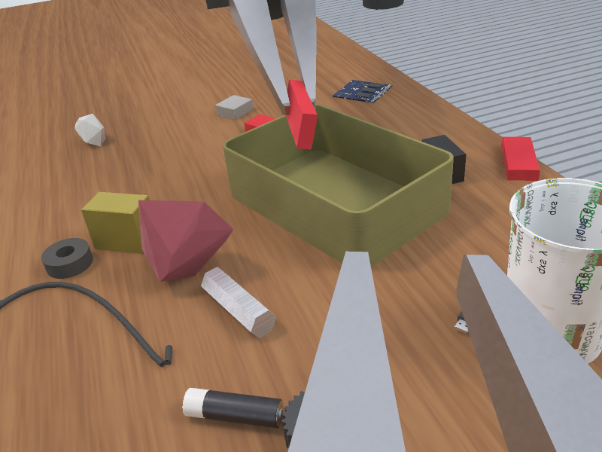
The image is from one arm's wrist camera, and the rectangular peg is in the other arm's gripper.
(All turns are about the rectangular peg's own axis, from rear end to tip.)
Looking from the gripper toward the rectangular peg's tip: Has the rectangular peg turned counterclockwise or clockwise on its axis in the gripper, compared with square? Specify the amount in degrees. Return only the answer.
Counterclockwise, 15 deg

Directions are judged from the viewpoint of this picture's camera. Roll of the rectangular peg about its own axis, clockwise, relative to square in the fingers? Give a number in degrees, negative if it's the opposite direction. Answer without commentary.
15

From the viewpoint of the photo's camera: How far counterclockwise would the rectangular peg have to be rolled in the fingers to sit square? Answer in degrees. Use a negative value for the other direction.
15
